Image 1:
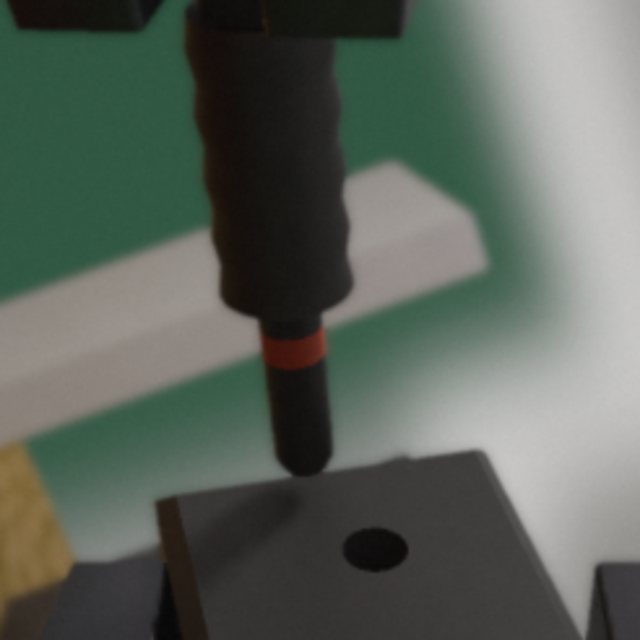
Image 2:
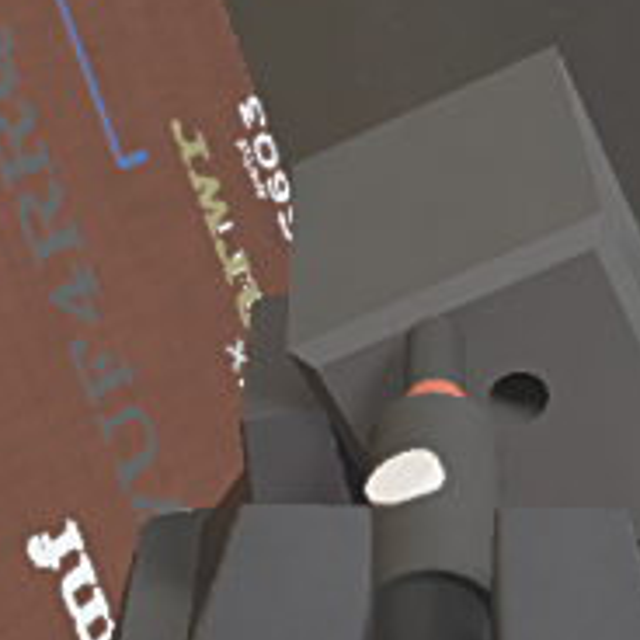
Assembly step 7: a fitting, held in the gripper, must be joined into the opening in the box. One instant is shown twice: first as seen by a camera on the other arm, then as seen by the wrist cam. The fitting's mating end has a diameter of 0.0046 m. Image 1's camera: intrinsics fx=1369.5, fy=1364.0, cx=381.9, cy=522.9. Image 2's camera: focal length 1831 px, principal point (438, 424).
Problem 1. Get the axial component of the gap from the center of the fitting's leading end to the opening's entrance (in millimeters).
1.7
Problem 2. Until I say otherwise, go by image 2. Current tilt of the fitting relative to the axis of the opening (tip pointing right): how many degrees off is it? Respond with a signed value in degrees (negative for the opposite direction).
3
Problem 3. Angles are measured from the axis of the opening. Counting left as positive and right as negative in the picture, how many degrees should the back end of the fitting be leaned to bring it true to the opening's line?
-3°
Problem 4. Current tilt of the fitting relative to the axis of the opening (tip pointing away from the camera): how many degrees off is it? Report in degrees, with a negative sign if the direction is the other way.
1
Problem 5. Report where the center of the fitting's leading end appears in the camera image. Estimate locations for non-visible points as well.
(435, 336)
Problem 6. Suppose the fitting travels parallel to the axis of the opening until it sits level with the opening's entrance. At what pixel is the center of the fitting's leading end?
(434, 325)
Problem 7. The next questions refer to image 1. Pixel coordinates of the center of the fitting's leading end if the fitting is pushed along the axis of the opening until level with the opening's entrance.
(306, 479)
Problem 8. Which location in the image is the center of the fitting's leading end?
(305, 462)
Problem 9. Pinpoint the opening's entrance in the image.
(375, 549)
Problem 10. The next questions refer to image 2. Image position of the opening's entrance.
(518, 397)
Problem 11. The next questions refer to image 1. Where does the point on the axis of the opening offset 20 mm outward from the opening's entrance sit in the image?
(377, 314)
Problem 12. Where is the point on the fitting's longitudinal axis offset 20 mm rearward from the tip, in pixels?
(280, 225)
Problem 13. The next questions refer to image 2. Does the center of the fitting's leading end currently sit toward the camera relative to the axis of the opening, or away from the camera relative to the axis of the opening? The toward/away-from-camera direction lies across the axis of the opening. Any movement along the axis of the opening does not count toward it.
toward
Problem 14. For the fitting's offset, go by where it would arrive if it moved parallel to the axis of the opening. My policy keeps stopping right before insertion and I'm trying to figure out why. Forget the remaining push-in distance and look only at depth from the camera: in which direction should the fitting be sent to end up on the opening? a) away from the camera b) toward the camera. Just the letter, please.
a
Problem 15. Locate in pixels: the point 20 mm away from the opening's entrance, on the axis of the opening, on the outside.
(544, 550)
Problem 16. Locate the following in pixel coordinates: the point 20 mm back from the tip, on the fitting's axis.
(433, 487)
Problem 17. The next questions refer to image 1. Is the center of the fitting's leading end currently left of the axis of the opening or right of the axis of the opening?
left
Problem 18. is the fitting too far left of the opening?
yes
